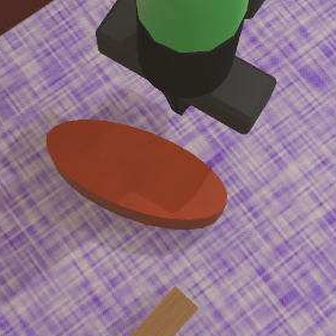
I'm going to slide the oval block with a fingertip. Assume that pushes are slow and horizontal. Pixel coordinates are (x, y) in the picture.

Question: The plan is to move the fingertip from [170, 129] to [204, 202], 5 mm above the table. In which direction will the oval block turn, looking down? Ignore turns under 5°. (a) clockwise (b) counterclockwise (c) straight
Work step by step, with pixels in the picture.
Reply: In the picture, it goes mostly down.
The center of mass is at [136, 175]. Projected to the push's height, it's at [136, 180].
The push's line passes right of the center of mass.
Pushing down, right of the center of mass, turns it clockwise.
Answer: a
